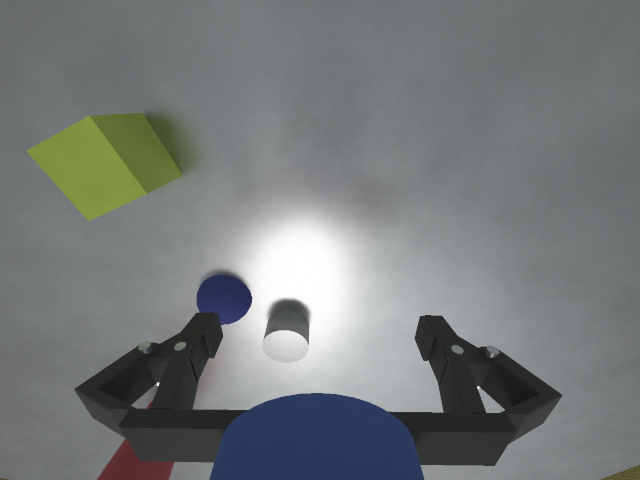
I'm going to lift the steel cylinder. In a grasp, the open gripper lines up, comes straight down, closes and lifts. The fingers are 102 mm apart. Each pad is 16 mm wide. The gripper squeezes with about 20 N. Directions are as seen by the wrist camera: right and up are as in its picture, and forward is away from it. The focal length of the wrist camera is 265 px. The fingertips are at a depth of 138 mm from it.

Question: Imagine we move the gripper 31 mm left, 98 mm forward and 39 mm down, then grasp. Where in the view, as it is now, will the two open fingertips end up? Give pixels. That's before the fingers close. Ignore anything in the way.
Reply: [227, 333] and [342, 334]

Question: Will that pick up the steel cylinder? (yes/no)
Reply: yes
